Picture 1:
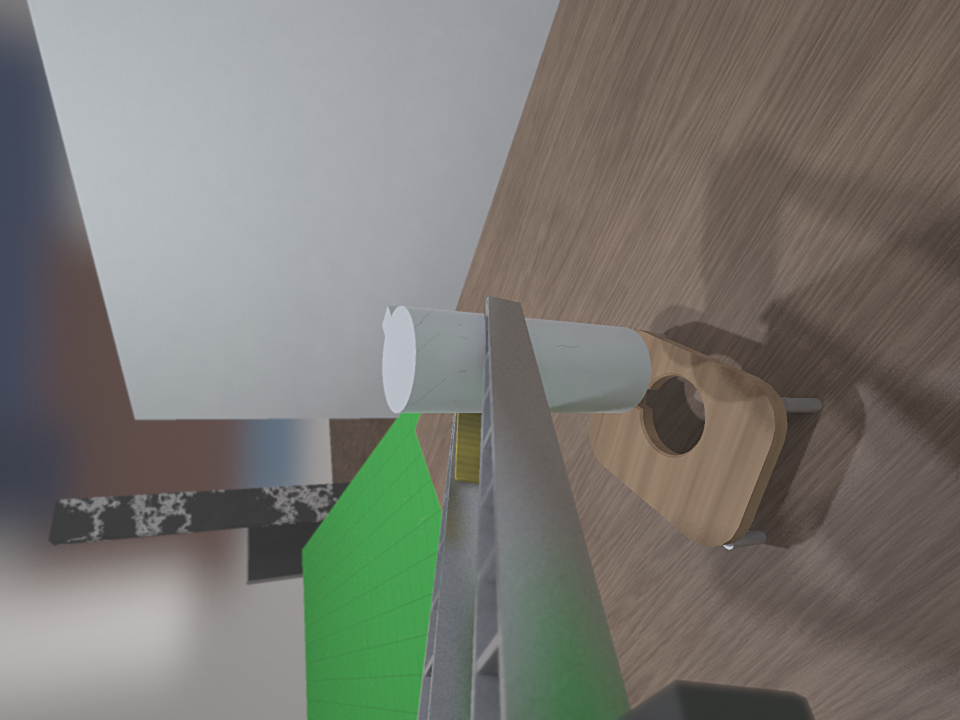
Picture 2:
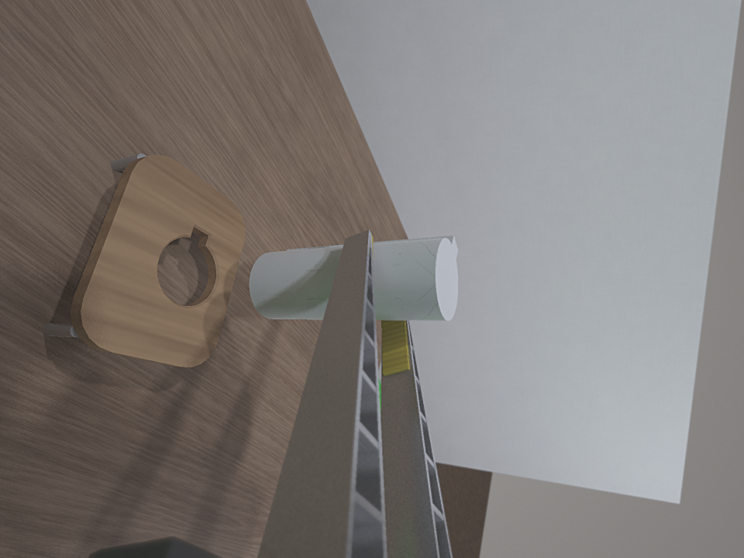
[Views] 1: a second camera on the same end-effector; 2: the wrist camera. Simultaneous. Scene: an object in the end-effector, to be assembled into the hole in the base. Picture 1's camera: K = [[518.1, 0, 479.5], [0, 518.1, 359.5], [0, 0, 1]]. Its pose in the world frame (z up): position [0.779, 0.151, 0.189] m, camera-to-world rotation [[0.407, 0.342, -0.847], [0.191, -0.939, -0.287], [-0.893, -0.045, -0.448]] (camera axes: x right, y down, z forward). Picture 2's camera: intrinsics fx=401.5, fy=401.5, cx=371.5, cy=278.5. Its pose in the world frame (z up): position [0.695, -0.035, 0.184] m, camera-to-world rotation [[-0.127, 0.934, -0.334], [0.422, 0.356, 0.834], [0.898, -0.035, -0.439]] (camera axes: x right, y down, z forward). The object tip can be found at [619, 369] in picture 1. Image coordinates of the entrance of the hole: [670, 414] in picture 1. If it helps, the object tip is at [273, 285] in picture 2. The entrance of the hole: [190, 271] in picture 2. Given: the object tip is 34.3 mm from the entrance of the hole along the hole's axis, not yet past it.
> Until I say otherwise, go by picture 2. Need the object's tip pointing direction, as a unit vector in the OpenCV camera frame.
[-0.90, 0.04, 0.44]
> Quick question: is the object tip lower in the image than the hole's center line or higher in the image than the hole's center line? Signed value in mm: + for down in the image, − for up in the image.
8.4
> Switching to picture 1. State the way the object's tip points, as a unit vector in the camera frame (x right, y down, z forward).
[0.89, 0.04, 0.45]
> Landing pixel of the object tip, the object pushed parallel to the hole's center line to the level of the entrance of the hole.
[686, 373]
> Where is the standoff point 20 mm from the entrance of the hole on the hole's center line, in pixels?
[632, 414]
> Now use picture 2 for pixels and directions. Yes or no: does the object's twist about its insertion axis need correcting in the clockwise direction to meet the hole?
No
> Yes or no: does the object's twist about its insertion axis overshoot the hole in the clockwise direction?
Yes
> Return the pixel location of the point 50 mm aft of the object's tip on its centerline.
[368, 282]
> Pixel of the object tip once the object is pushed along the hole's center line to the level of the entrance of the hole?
[219, 287]
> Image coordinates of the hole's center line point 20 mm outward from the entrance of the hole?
[222, 269]
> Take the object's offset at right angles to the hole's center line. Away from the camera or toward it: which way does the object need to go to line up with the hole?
toward
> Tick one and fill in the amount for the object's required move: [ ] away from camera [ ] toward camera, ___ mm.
Toward camera, 16.7 mm
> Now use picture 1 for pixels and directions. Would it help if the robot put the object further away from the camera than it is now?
Yes
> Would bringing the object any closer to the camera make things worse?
Yes
